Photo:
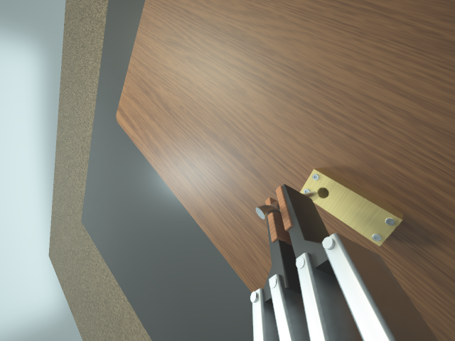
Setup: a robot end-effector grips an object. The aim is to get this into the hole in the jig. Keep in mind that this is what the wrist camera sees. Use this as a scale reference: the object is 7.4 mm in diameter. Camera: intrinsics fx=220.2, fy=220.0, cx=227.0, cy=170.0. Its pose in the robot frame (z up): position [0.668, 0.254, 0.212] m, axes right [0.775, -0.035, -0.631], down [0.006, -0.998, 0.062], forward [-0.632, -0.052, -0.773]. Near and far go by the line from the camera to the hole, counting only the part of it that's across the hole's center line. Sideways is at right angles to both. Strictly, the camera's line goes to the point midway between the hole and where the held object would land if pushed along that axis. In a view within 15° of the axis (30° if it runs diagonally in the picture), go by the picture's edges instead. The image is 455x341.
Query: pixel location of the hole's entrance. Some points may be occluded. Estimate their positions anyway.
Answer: (323, 193)
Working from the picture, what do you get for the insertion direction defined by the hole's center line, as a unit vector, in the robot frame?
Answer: [0.00, 0.00, -1.00]
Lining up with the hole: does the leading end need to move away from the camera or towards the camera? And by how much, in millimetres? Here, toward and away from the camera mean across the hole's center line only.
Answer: Away, 1.0 mm
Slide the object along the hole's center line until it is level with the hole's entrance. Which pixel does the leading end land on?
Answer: (323, 191)
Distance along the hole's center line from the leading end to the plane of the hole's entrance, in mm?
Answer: Hard to tell from this far: roughly 13 to 35 mm. A closer look would help.
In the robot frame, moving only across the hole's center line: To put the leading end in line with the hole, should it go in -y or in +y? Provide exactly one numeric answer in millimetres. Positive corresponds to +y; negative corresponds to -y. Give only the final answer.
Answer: -1.6
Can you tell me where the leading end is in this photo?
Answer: (314, 195)
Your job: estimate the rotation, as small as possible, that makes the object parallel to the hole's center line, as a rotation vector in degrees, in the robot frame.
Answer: [2, 1, 0]
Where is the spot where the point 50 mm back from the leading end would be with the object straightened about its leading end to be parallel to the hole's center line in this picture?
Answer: (288, 207)
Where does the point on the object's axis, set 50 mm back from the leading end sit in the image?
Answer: (286, 204)
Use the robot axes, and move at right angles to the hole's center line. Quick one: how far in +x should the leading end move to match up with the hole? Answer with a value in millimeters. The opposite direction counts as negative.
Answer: -0.2
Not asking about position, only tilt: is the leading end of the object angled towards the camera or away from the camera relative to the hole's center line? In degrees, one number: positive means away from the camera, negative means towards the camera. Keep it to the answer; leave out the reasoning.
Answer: 0
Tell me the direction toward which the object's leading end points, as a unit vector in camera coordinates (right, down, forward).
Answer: [0.65, -0.03, 0.76]
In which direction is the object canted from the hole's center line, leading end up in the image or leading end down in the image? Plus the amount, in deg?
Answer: Down, 2 degrees
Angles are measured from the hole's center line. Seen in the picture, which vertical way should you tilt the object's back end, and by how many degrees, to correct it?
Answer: Down, 2°
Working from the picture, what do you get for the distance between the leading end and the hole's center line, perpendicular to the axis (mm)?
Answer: 1.6 mm
